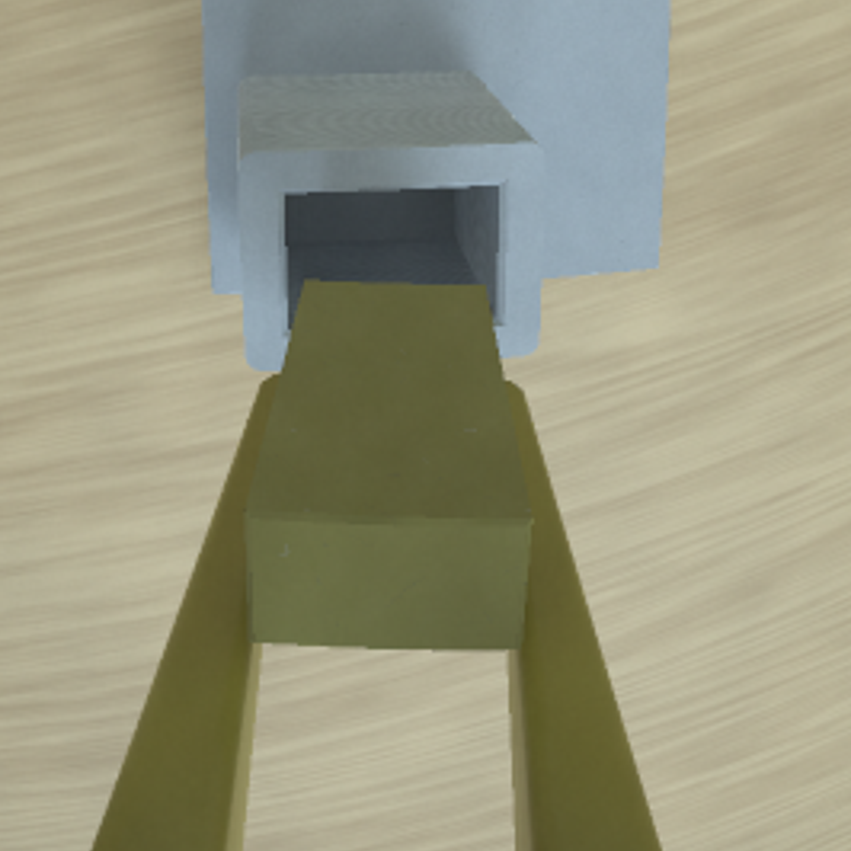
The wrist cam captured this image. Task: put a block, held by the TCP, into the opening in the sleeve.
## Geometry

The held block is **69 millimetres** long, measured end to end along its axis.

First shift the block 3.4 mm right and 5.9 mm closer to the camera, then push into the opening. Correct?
Not yet. Tilt the block's back end 7° right and 6° farther from the camera, pivoting on its tip. Then make that move, and guide it straight in.
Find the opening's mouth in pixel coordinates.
(394, 261)
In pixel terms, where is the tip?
(393, 331)
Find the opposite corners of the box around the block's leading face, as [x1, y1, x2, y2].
[308, 282, 481, 377]
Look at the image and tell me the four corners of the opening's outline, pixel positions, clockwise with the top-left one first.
(284, 195), (501, 186), (498, 320), (288, 331)
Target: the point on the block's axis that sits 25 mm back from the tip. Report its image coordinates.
(391, 401)
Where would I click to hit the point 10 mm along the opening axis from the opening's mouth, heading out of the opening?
(402, 285)
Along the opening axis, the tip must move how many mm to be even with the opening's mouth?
12.1 mm
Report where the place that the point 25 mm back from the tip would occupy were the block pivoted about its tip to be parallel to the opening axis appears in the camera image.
(418, 411)
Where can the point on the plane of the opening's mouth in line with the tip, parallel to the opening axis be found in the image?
(383, 299)
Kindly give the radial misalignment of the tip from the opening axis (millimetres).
6.8
